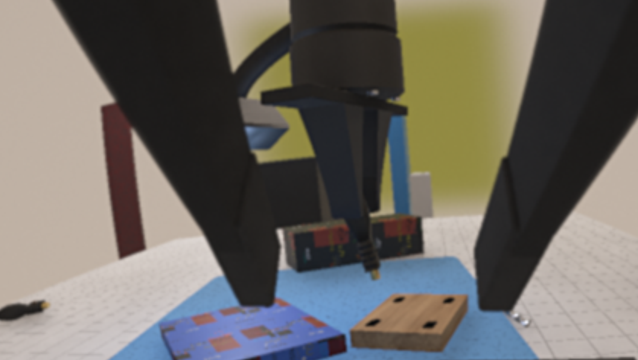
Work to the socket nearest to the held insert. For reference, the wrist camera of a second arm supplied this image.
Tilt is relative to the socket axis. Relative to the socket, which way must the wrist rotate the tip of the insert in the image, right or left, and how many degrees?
Left, 12 degrees
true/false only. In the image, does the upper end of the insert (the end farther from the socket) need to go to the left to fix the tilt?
false
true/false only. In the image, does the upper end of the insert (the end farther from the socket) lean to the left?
true
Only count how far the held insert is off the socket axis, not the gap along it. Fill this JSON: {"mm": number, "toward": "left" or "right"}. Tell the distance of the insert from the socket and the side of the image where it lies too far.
{"mm": 4, "toward": "right"}
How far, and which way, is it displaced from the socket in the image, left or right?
4 mm right
